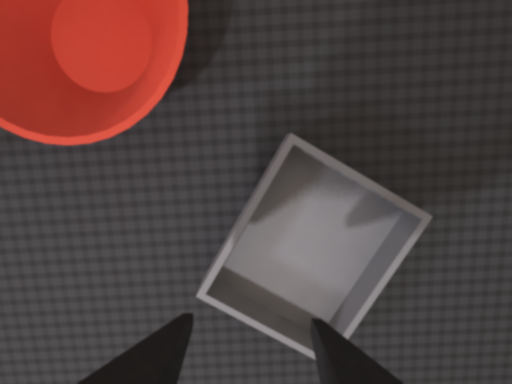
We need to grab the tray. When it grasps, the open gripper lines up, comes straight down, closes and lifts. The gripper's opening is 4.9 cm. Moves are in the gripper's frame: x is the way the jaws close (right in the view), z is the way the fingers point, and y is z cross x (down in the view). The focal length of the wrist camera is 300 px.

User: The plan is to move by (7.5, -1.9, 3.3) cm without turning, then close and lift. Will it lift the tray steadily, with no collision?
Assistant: No.

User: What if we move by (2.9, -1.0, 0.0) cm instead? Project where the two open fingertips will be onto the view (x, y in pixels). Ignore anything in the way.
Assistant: (262, 299) and (381, 304)

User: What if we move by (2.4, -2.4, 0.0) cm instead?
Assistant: (251, 267) and (373, 272)
